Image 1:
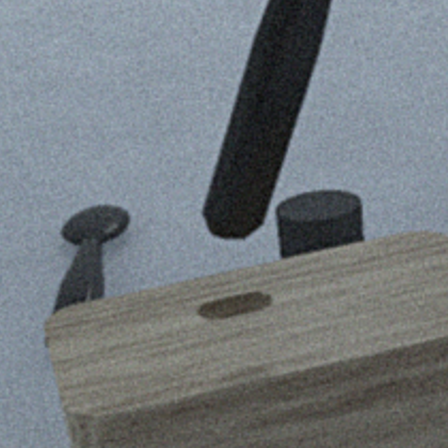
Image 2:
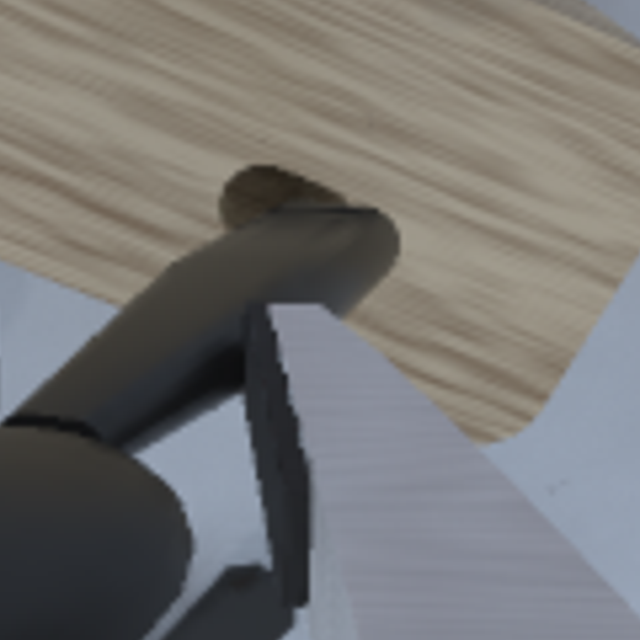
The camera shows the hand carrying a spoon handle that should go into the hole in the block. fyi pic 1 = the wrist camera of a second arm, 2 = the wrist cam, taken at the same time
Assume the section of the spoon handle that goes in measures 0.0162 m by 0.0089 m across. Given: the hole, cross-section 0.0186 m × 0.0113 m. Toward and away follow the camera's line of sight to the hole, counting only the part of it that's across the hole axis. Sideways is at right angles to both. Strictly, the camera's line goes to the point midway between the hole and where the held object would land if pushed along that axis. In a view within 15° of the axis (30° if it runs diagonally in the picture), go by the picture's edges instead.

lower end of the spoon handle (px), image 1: (227, 234)
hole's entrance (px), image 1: (234, 305)
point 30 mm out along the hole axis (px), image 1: (218, 185)
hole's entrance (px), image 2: (286, 215)
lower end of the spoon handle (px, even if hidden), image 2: (336, 236)
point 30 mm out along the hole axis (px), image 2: (317, 313)
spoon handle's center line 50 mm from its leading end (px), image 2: (216, 324)
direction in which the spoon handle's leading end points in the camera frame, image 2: [0.35, -0.13, 0.93]
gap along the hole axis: 20.4 mm
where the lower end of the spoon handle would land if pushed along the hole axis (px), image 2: (313, 177)
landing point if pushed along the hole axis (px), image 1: (238, 316)

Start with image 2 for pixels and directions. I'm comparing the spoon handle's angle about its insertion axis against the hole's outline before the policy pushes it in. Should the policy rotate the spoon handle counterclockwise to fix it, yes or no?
No.

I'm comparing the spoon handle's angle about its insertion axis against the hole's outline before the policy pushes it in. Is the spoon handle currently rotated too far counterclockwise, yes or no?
Yes.

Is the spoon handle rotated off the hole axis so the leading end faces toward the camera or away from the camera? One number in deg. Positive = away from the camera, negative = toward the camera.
19

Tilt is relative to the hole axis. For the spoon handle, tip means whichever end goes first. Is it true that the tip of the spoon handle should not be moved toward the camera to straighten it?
No

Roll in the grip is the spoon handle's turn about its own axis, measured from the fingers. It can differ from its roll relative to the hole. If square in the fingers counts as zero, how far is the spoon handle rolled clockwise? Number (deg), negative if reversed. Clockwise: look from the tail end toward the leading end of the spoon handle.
2

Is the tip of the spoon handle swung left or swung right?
It's swung right.

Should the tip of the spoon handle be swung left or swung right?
It should be swung left.

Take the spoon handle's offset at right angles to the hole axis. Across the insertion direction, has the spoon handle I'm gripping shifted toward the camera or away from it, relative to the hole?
It has shifted toward the camera.

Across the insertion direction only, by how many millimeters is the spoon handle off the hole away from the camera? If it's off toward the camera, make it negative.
-3.9 mm
